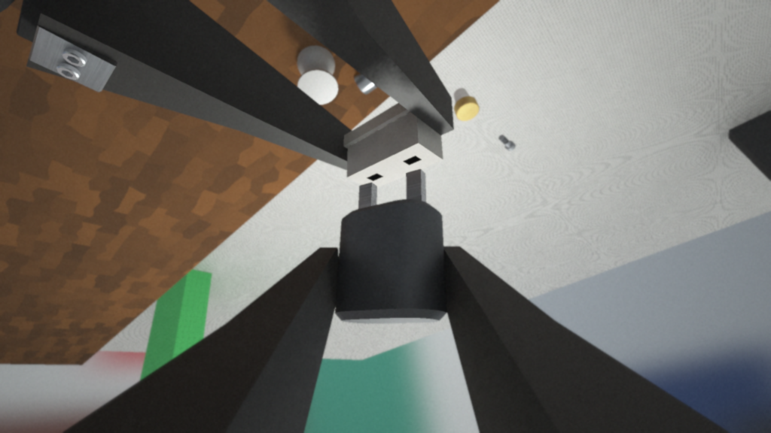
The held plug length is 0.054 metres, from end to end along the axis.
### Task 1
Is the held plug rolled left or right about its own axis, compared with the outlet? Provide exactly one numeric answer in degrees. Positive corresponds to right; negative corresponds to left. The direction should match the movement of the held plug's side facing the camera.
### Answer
10
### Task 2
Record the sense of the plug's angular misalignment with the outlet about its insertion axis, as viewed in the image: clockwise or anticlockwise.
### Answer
clockwise
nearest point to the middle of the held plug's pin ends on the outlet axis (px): [393, 192]
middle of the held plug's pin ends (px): [391, 178]
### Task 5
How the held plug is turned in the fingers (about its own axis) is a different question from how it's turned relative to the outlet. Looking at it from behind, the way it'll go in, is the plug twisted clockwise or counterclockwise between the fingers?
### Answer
counterclockwise
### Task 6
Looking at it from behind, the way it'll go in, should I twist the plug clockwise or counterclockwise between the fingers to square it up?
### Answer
clockwise
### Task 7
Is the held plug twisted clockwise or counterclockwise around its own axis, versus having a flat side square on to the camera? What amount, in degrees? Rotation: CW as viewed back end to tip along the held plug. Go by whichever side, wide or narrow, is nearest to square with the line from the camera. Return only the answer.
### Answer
31 degrees counterclockwise
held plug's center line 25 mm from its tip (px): [390, 238]
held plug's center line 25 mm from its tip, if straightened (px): [392, 238]
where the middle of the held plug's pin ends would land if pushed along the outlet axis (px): [390, 154]
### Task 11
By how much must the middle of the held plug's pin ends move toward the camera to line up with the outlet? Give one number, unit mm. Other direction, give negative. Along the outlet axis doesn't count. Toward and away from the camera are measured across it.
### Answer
-12.5
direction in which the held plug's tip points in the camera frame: [0.01, -0.93, 0.36]
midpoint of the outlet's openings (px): [392, 169]
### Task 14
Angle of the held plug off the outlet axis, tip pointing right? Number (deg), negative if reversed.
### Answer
1
